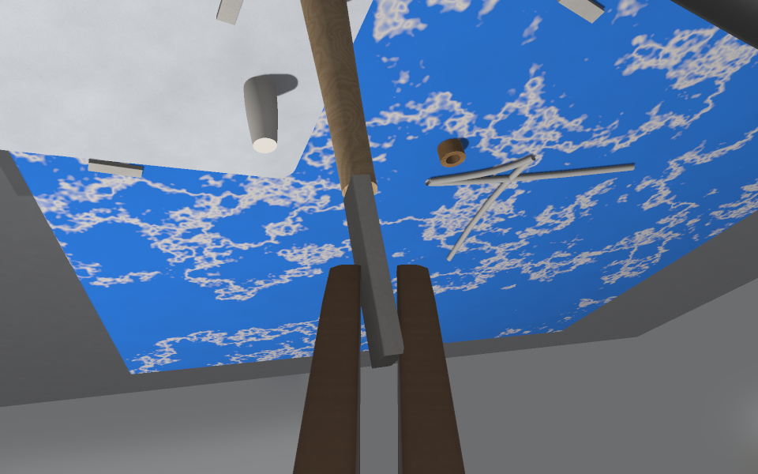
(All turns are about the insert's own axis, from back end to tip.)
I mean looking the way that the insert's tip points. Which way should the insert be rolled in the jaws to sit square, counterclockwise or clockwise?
Counterclockwise
